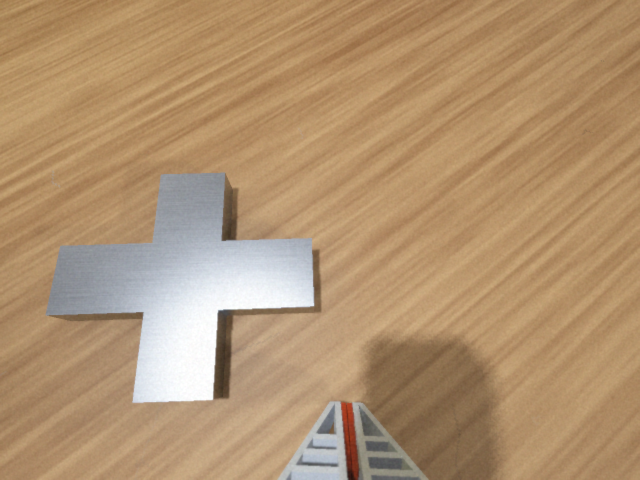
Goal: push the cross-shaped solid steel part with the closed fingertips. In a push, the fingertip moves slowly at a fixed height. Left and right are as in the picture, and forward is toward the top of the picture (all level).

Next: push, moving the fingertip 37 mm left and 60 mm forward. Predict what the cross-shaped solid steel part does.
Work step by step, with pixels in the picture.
The push goes from (345, 410) to (242, 233).
In the picture, it goes mostly up.
The center of mass is at (190, 280).
The push's line passes right of the center of mass.
Pushing up, right of the center of mass, turns it counterclockwise.
Answer: It slides, and turns counterclockwise by about 35° (seen from above).

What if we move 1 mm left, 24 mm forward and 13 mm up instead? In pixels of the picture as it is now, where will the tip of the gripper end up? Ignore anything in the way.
(344, 329)
